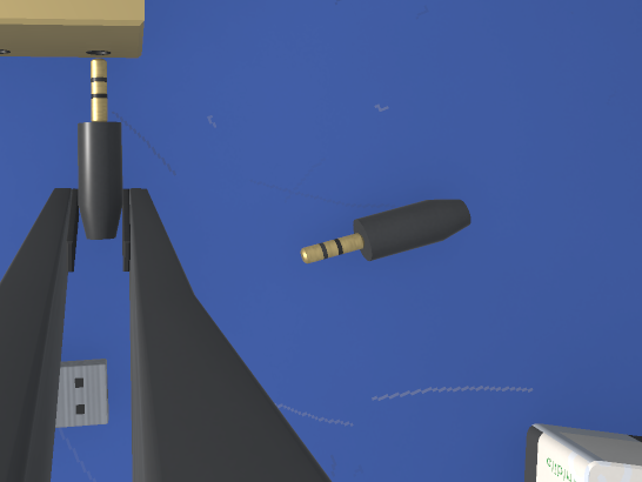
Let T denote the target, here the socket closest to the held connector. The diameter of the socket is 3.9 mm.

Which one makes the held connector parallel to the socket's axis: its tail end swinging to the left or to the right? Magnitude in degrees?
1.9° left

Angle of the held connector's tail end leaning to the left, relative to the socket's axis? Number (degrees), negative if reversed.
-1.9

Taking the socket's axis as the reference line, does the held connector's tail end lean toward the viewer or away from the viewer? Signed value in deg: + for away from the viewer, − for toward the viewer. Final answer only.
-0.2
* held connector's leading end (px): (98, 59)
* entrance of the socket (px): (98, 52)
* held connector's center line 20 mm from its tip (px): (99, 151)
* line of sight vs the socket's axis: 79.9°
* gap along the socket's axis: 1.4 mm
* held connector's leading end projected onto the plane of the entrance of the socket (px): (98, 53)
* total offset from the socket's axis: 0.6 mm
